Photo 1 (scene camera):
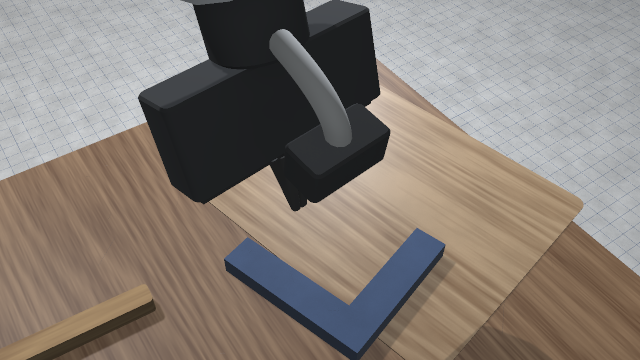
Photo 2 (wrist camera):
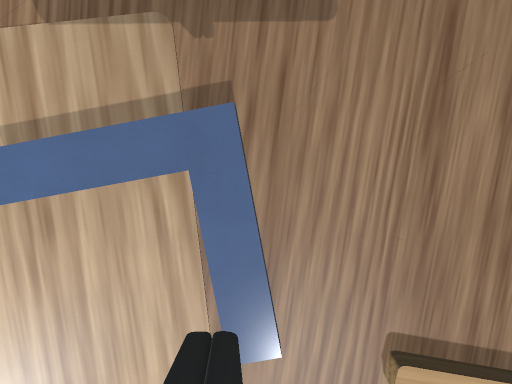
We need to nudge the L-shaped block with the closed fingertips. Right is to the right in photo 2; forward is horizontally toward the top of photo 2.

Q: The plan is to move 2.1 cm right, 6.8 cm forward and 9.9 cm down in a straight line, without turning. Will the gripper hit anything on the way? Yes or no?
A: No
